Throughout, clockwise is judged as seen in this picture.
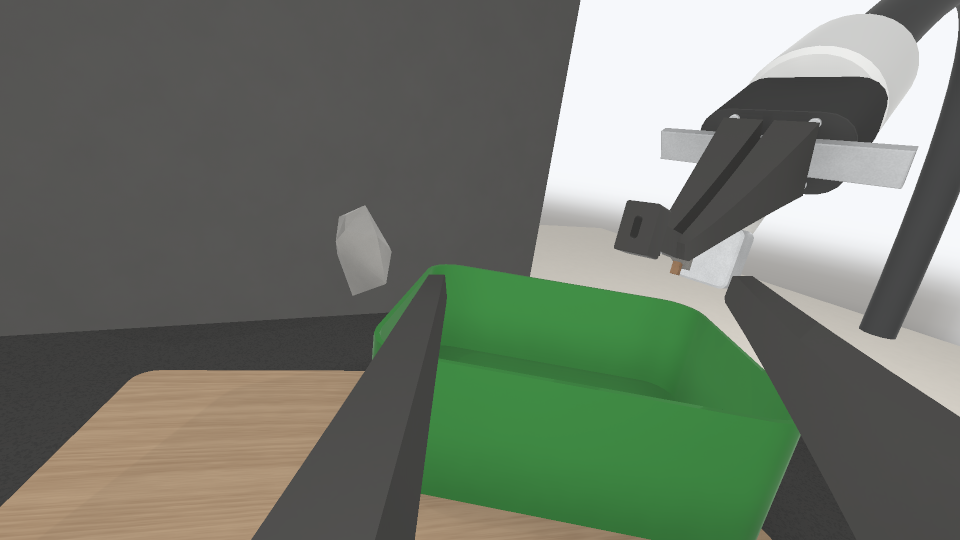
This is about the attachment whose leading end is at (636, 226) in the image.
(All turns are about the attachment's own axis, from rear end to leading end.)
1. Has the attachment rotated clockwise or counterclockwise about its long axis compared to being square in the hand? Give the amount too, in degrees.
counterclockwise, 4.2°
